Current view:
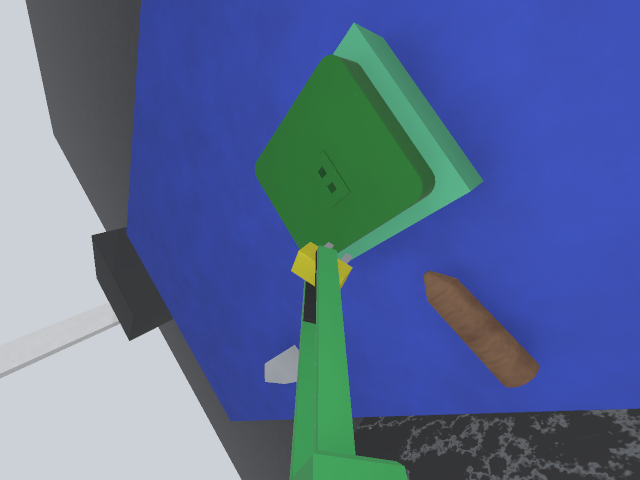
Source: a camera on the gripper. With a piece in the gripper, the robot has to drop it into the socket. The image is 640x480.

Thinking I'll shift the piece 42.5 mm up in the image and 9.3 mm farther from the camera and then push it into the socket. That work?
No. Swing the piece's back end 6° up in the image and 12° farther from the camera, pivoting on its tip. Twist it 26° clockwise, as seen from its back end. Then make that move, and push it straight in.
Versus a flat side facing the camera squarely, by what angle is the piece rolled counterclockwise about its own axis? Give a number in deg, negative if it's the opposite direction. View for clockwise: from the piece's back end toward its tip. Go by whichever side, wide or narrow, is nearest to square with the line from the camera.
16
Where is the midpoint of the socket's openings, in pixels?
(326, 180)
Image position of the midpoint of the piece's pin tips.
(339, 251)
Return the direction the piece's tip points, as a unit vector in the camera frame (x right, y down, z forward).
[0.44, -0.35, 0.83]
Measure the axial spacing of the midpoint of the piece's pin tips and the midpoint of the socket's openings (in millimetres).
24.1
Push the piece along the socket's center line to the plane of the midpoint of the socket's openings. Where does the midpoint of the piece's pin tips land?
(361, 238)
